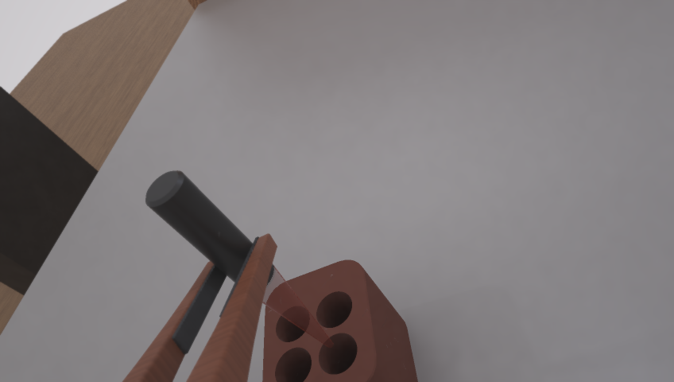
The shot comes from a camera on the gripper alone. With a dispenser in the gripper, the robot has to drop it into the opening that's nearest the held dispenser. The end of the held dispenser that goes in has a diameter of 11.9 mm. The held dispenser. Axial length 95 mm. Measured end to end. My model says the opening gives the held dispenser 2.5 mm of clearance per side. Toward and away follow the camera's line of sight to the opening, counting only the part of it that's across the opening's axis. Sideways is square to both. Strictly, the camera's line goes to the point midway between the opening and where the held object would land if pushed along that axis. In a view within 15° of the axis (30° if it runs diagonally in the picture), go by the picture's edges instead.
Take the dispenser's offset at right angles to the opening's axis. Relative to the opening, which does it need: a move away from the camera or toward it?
away

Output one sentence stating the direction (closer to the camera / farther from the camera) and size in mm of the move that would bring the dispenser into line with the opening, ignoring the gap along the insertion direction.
Move it 0.7 mm farther from the camera.
